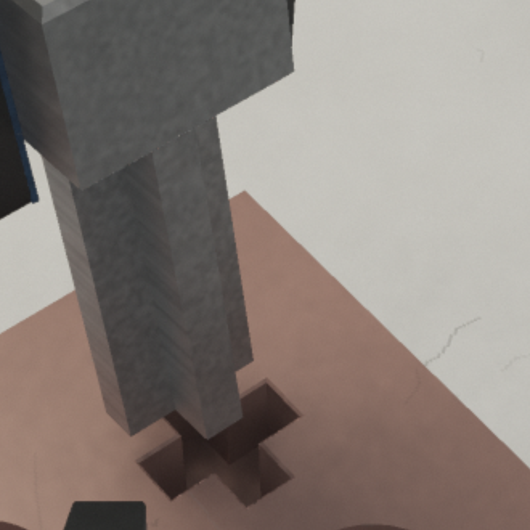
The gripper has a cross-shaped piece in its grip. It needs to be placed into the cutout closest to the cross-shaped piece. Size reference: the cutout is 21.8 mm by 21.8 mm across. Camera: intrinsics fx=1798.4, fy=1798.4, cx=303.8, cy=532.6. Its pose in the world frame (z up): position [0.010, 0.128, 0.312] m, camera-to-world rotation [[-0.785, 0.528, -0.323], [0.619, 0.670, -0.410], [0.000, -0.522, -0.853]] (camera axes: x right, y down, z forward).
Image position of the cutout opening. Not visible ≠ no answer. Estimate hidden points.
(219, 438)

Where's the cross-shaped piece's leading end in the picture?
(180, 386)

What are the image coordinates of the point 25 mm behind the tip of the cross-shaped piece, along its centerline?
(152, 246)

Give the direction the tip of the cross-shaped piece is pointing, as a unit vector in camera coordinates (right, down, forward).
[0.08, 0.62, 0.78]

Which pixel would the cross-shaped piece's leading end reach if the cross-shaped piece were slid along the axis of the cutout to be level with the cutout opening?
(184, 422)

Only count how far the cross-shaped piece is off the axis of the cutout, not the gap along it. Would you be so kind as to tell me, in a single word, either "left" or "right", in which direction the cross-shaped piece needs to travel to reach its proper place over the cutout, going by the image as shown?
right

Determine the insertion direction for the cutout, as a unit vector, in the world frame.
[0.00, 0.00, -1.00]

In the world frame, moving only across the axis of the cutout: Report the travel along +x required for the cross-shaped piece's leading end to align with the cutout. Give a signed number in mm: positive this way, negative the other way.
-2.2

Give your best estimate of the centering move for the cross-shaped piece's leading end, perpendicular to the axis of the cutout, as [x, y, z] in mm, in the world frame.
[-2.2, 5.2, 0.0]

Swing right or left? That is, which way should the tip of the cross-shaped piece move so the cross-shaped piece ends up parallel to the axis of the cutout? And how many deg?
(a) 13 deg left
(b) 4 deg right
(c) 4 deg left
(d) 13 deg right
c

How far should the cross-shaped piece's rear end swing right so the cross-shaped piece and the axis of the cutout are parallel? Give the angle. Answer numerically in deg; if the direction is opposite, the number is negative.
+4

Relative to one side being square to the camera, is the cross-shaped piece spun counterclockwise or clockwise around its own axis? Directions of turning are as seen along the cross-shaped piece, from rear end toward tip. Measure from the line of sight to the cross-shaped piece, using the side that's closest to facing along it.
counterclockwise

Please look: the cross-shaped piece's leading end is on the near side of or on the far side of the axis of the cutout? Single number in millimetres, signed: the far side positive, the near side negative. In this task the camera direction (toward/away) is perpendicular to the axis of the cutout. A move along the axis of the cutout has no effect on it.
+3.1

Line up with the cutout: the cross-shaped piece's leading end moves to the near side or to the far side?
near side

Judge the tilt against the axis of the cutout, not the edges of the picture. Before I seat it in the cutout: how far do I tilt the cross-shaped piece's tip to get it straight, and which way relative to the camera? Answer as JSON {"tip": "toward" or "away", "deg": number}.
{"tip": "away", "deg": 7}

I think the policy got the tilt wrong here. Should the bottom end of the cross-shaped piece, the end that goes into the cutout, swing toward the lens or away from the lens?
away
